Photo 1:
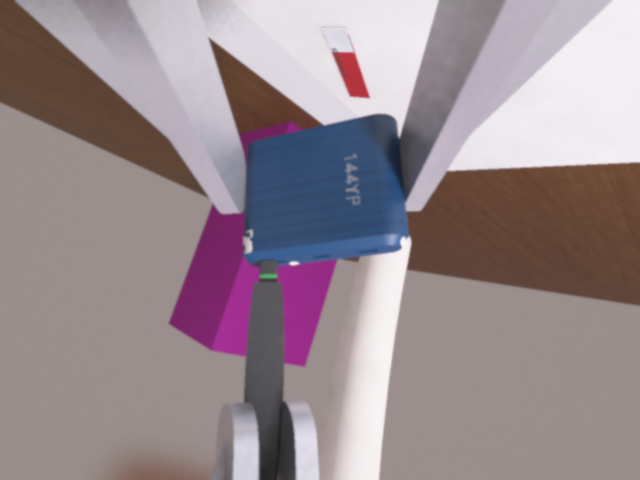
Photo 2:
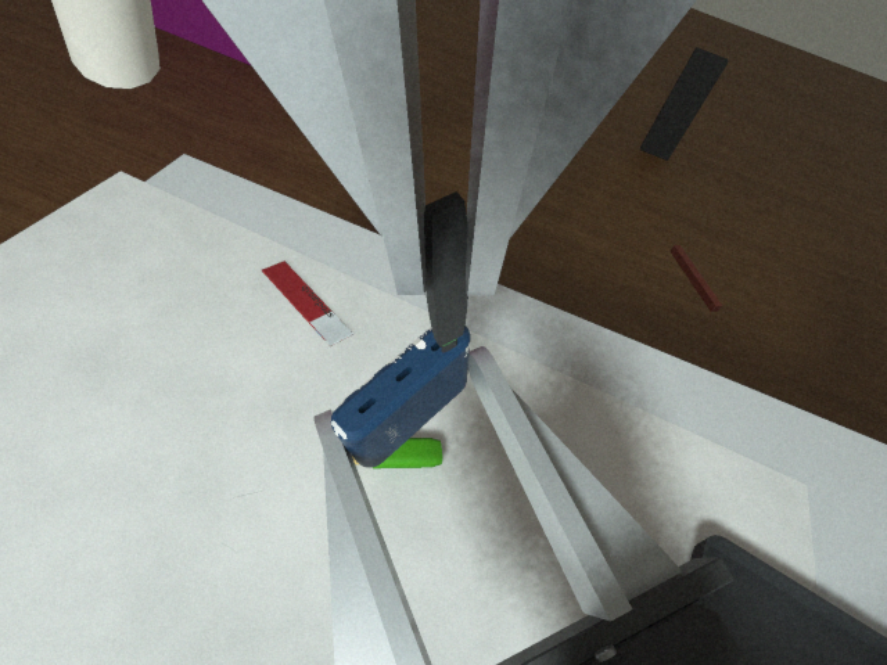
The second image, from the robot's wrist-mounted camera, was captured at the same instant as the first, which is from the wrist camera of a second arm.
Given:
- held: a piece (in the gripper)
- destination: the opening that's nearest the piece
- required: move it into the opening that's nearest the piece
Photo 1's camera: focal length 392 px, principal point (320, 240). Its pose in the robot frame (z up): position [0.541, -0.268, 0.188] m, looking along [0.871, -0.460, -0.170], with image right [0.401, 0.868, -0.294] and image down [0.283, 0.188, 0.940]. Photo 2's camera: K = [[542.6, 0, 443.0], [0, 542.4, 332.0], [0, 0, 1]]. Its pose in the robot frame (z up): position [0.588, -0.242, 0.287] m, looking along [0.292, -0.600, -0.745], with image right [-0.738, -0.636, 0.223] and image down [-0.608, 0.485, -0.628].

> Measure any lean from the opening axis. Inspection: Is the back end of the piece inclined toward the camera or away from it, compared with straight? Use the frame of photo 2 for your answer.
The back end is inclined 6° away from the camera.

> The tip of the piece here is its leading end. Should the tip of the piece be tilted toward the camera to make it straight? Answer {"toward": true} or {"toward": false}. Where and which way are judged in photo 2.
{"toward": false}

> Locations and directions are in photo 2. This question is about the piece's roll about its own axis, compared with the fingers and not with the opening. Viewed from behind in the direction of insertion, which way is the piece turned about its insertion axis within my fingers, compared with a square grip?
Anticlockwise

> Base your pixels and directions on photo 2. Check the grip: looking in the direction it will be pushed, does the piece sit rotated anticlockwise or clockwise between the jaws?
It sits rotated anticlockwise between the jaws.

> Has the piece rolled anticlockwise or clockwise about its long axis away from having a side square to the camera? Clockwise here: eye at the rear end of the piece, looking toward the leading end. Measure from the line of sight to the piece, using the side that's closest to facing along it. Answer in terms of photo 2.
Anticlockwise

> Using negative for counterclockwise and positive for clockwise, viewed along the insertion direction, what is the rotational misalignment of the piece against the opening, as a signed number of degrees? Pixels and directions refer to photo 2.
+12°

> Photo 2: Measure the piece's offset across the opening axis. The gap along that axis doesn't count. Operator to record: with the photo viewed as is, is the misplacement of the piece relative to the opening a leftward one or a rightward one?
Rightward

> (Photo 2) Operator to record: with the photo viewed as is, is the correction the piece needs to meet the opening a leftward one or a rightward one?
Leftward

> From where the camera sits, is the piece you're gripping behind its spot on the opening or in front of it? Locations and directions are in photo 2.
In front

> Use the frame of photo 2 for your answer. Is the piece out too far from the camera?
No
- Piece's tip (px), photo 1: (268, 261)
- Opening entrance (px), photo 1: (277, 262)
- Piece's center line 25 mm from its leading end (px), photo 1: (265, 362)
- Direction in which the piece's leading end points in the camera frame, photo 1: [0.01, -0.98, 0.22]
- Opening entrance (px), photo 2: (439, 344)
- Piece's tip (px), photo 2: (449, 348)
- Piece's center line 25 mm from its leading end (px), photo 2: (447, 292)
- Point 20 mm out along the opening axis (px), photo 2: (437, 308)
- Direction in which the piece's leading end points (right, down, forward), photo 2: [0.02, 0.52, 0.86]
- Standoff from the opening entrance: 0.3 mm
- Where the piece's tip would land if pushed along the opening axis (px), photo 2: (449, 348)
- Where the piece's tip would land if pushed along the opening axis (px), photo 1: (268, 260)

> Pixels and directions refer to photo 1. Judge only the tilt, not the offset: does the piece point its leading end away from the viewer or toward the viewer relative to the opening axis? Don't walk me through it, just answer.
Toward

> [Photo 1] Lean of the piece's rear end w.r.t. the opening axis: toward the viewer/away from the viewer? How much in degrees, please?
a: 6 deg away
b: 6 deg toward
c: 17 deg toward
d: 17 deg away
a
